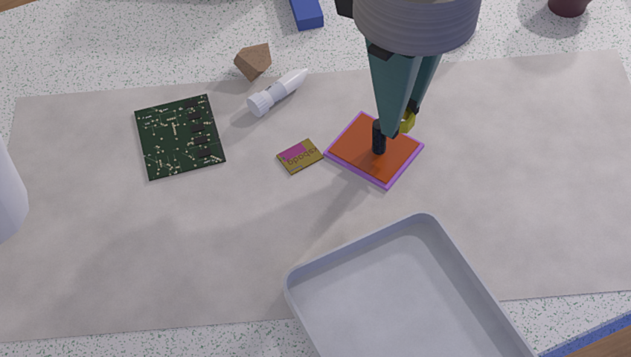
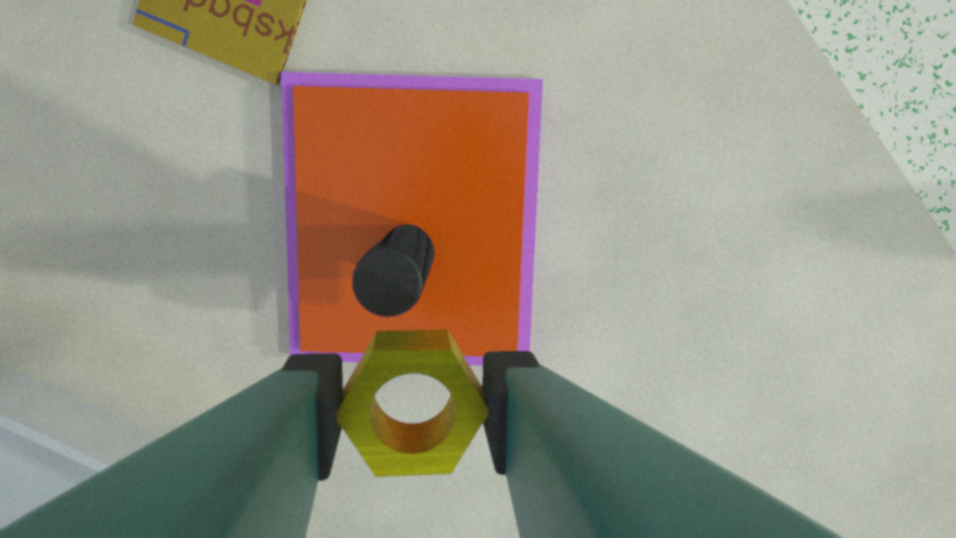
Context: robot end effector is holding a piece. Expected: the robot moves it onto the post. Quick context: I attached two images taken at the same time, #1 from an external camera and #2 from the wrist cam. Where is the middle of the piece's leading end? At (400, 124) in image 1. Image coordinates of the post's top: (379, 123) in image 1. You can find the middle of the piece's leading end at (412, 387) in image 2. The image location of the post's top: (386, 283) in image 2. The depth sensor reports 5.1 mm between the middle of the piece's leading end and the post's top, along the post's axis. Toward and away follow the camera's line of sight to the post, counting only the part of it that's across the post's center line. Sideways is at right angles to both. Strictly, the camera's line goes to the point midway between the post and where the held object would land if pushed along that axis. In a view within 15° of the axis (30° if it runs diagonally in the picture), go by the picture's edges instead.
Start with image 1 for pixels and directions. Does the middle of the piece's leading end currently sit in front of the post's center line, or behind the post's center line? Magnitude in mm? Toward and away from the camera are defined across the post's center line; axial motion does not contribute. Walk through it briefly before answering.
Image 1: leading end at (400, 124), post at (379, 123)
Image 2: leading end at (412, 387), post at (386, 283)
Let g be the gap along the axis, d the offset away from image 1's camera, and s the offset to the right in image 1
s ≈ 16.0 mm
In image 1 it looks -0.1 mm out along the axis: 0.63 g + 0.78 d - 0.01 s = -0.1
In image 2 it looks 11.6 mm out along the axis: 0.25 g - 0.87 d + 0.43 s = 11.6
Solving: g = 5.0 mm, d = -4.0 mm
Answer: 4.0 mm in front
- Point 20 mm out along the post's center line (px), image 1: (380, 107)
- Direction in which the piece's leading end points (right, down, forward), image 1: [-0.02, 0.64, 0.77]
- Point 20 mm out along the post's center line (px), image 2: (365, 316)
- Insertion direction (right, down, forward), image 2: [0.01, -0.19, 0.98]
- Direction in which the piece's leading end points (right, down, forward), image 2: [-0.09, -0.20, 0.98]
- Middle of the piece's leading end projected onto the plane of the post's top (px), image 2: (415, 375)
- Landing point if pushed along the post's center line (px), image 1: (399, 128)
